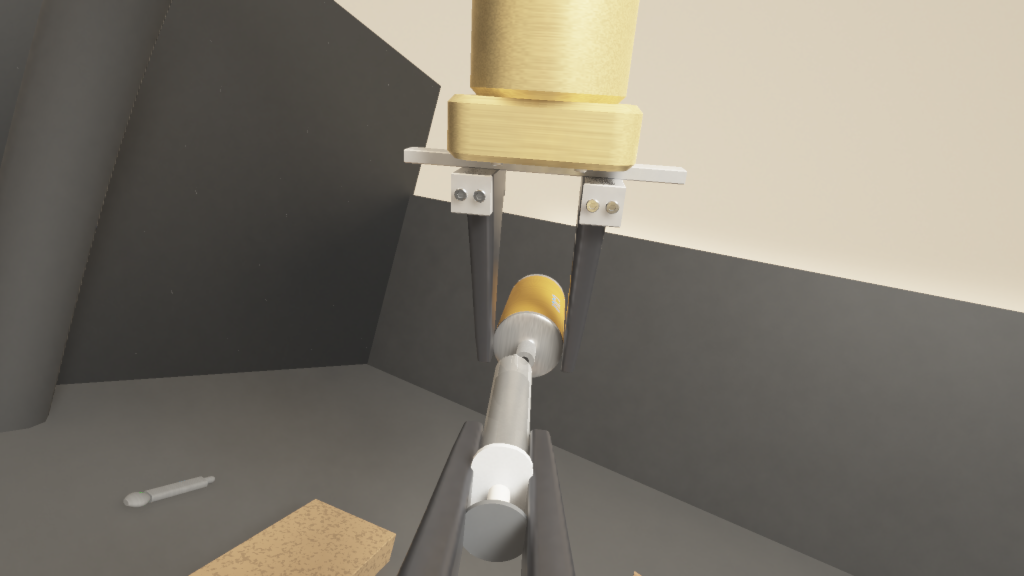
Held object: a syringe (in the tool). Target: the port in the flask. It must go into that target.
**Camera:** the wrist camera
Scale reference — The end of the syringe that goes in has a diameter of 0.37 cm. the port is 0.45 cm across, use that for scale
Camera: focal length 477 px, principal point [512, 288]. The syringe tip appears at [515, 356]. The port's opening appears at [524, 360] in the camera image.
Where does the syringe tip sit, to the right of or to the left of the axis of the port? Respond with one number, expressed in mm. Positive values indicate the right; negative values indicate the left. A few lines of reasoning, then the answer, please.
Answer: Tip at [515, 356], port at [524, 360]
Gap along the axis ≈ 3.6 mm
Pushed straight in, it lands at [516, 353]
Its miss has a component of 9.7 px to the left
Scale that way ≈ 2.04 px/mm
Offset = 9.7 / 2.04 = 4.8 mm
=> -4.8
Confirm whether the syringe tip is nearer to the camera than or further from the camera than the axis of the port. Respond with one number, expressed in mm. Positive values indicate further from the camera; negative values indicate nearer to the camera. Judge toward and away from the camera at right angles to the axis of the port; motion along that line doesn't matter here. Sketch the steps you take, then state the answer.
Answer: Tip at [515, 356], port at [524, 360]
Gap along the axis ≈ 3.6 mm
Pushed straight in, it lands at [516, 353]
Its miss has a component of 5.2 px nearer to the camera
Scale that way ≈ 1.84 px/mm
Offset = 5.2 / 1.84 = 2.8 mm
=> -2.8
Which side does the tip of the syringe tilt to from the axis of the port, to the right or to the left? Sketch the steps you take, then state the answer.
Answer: Tip at [515, 356]
50 mm back along its center line: [508, 414]
If it were straight, that would be at [500, 412]
The difference has a component of 8.0 px to the right
At about 2.61 px/mm, that's 8.0 / 2.61 = 3.1 mm
Its back end leans asin(3.1 / 50) = 4° that way, so its tip points to the left
=> Left
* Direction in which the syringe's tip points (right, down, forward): [0.06, -0.31, 0.95]
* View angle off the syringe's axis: 26°
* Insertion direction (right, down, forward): [0.12, -0.30, 0.95]
